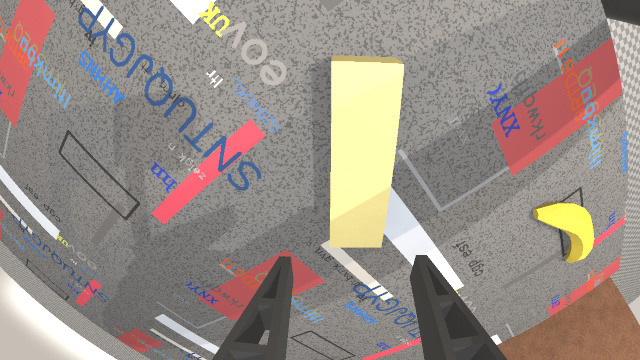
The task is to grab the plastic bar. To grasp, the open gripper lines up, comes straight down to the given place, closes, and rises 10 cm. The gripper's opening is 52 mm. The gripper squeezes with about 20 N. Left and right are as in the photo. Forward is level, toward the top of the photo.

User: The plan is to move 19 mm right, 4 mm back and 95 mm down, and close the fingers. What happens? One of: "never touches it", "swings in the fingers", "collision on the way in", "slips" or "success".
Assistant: collision on the way in
